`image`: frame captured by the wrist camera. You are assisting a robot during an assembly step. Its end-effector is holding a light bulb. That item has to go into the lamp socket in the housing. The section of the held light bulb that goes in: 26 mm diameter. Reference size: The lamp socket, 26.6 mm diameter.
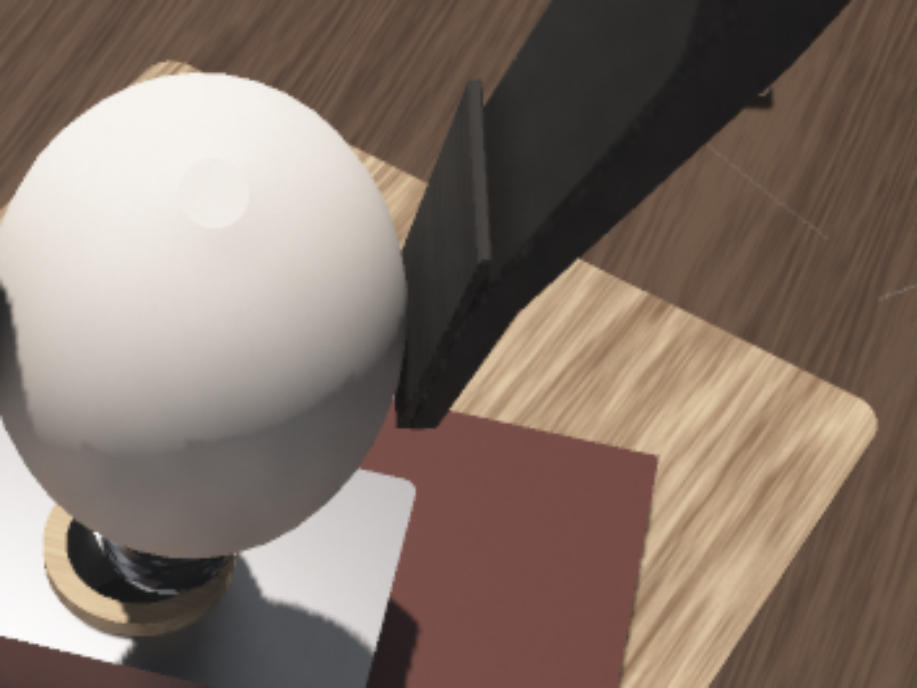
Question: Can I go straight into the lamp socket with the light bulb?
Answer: Not yet. Swing the light bulb's top 2 degrees left and 17 degrees away from the camera, pivoting on its lower end. Move the light bulb 5.0 mm left and 1.5 mm away from the camera. Then push it straight in.
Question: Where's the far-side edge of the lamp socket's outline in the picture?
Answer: [140, 482]
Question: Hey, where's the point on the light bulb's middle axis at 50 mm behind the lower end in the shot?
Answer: [189, 370]
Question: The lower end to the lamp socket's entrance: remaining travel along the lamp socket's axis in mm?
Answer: 6.1 mm
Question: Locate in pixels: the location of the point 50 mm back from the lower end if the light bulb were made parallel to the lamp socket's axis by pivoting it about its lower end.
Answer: [175, 270]
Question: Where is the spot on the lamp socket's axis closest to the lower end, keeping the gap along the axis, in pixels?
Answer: [139, 518]
